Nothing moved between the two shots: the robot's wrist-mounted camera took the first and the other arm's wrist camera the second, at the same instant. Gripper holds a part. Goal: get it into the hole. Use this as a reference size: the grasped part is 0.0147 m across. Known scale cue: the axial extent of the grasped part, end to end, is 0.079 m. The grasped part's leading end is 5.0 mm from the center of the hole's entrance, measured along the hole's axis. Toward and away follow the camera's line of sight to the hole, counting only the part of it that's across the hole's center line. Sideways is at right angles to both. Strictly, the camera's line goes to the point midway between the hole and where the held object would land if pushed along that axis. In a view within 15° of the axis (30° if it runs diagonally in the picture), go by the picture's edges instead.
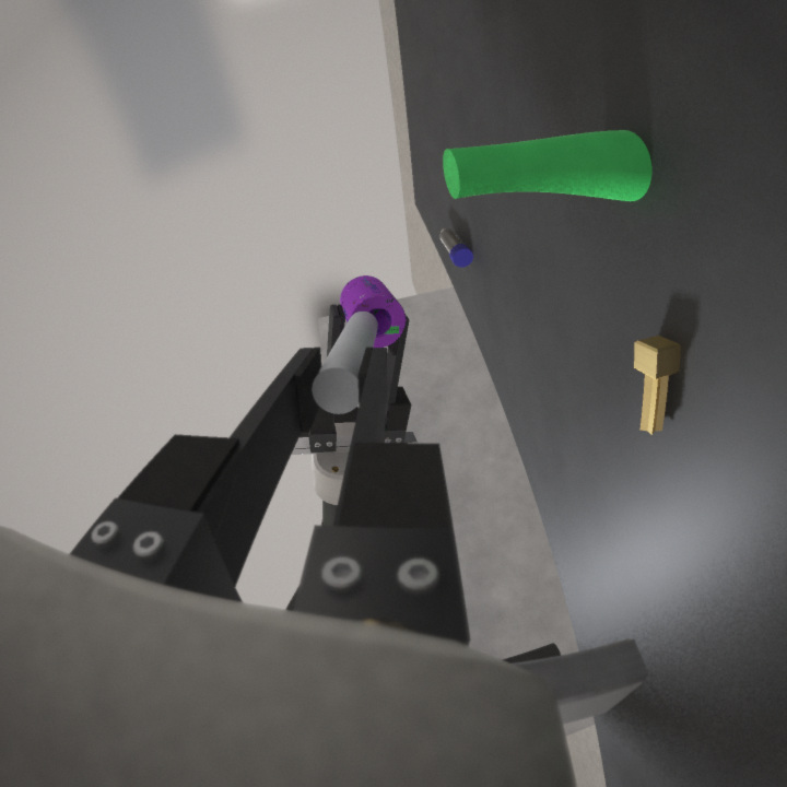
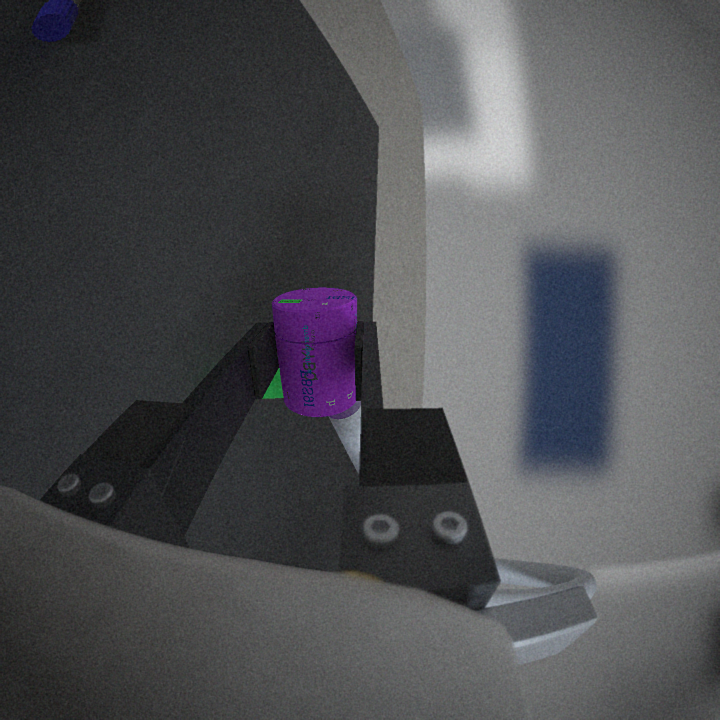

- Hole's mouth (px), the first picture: (378, 322)
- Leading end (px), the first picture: (362, 325)
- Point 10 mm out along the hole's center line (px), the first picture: (382, 330)
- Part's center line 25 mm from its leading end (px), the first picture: (357, 339)
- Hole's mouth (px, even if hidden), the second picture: (321, 395)
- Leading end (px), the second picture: (343, 406)
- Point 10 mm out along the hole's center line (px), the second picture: (322, 416)
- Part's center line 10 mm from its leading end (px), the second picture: (351, 423)
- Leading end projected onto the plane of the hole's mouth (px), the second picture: (343, 395)
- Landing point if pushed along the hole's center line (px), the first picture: (361, 322)
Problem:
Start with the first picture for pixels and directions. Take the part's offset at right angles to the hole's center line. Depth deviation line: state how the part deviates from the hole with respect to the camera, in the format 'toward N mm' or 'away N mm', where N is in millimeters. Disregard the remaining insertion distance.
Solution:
toward 5 mm
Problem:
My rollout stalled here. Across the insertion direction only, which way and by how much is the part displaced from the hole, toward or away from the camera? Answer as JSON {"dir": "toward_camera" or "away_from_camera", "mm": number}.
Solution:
{"dir": "toward_camera", "mm": 5}
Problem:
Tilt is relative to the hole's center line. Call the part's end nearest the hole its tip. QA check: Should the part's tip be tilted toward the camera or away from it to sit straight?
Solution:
The tip should be tilted 15° toward the camera.
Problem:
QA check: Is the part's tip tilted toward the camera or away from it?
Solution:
The tip is tilted 15° away from the camera.
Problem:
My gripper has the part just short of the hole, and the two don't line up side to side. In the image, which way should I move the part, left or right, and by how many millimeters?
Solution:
Right, 7 mm
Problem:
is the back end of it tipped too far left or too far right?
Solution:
left
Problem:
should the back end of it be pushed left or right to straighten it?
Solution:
right
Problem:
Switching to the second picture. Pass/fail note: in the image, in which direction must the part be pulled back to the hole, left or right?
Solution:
Left
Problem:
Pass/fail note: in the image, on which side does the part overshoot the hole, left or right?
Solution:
Right
